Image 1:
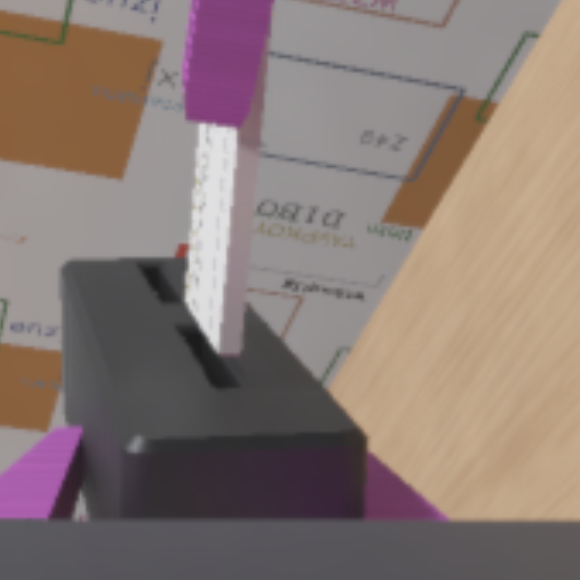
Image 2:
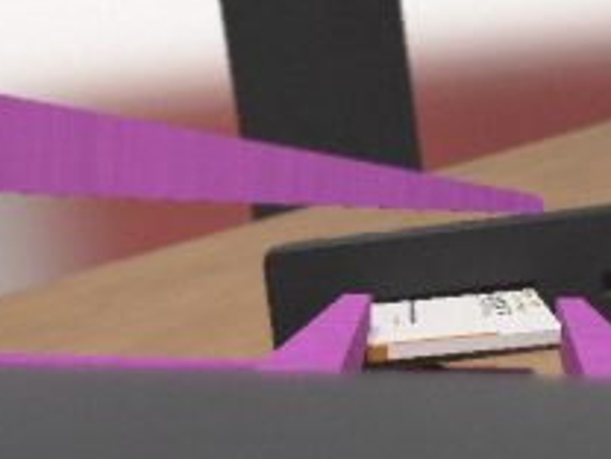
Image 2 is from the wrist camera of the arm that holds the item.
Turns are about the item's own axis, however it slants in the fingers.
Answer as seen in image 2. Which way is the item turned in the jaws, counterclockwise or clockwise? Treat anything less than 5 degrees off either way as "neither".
Counterclockwise

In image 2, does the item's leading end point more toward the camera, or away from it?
Away
